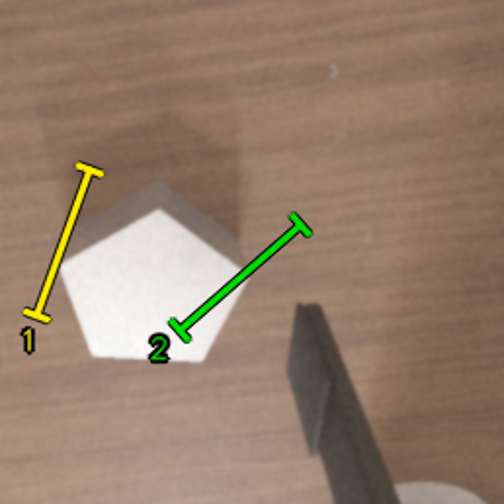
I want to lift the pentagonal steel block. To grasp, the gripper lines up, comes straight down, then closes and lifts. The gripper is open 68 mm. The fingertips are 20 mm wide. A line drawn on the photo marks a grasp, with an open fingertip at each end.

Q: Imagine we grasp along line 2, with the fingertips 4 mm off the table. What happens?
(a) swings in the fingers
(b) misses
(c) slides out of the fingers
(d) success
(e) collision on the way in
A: e
